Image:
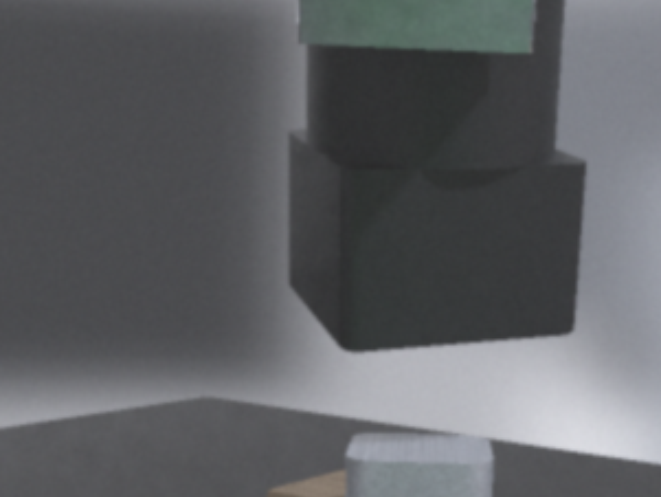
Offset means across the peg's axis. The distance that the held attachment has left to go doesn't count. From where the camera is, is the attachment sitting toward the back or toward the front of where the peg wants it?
back

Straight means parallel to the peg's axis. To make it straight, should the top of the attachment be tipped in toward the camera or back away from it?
It should be tipped 12.6 degrees back away from the camera.

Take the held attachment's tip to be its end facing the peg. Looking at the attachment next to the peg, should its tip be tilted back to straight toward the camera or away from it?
Its tip should be tilted back toward the camera.
